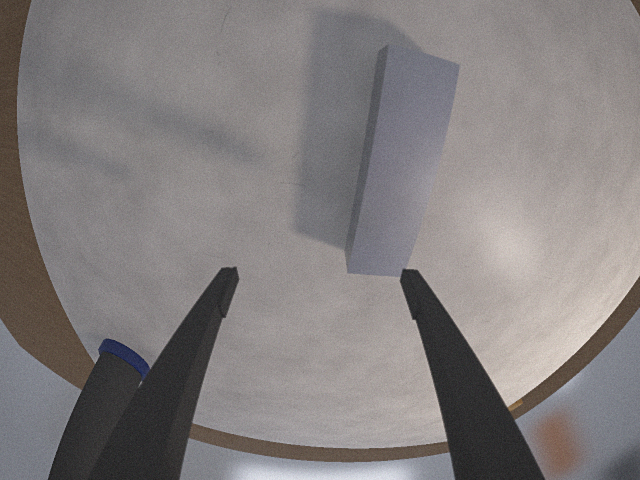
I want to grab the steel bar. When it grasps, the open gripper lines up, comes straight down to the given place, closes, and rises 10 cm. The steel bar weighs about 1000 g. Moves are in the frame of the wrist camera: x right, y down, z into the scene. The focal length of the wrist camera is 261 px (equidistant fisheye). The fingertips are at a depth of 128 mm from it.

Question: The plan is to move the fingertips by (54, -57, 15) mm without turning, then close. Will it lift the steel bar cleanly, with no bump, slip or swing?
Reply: Yes

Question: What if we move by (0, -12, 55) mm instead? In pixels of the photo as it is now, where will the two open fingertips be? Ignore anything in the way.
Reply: (261, 246) and (377, 247)

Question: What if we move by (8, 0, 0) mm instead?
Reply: (252, 273) and (414, 274)

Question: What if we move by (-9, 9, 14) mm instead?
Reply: (231, 285) and (377, 287)

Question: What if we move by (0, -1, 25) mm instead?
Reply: (250, 265) and (388, 267)

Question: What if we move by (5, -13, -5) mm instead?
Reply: (244, 248) and (413, 250)

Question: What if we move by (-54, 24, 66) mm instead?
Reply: (201, 289) and (303, 294)

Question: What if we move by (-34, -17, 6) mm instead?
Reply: (185, 240) and (333, 241)
